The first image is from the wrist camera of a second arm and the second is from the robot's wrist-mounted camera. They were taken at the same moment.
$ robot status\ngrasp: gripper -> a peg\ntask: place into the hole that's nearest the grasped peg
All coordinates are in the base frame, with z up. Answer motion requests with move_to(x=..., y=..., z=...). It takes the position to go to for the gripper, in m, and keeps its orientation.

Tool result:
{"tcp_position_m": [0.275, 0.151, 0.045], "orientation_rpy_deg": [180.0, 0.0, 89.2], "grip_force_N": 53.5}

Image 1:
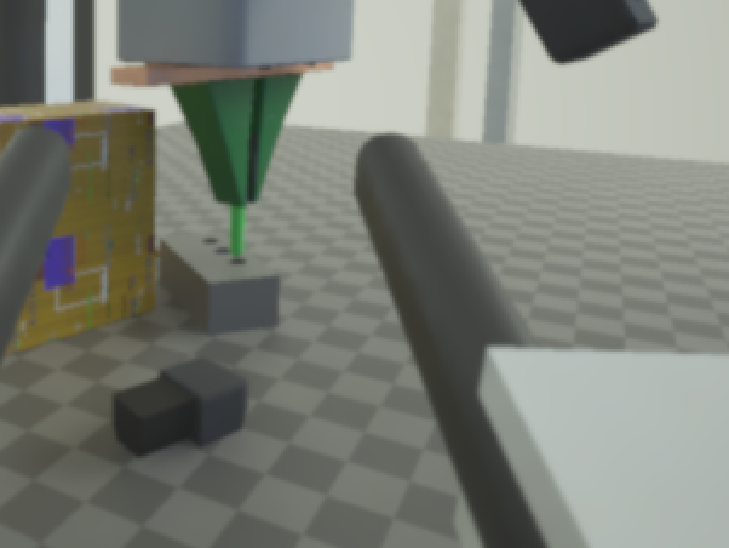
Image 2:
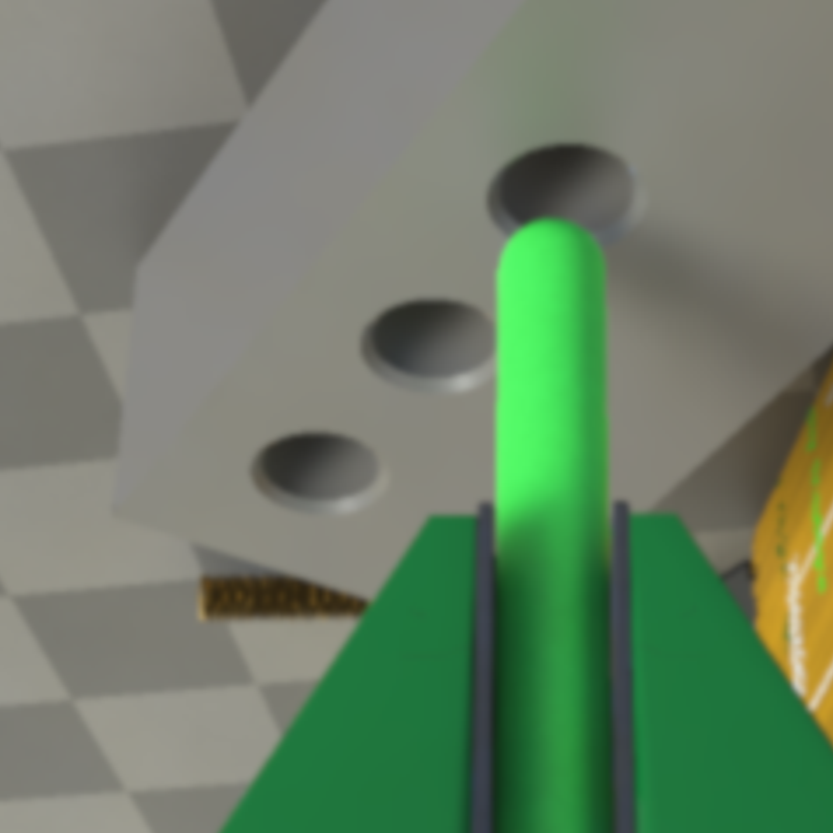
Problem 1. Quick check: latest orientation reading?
[180.0, 0.0, 89.2]

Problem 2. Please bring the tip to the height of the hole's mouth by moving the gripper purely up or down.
move_to(x=0.275, y=0.151, z=0.043)
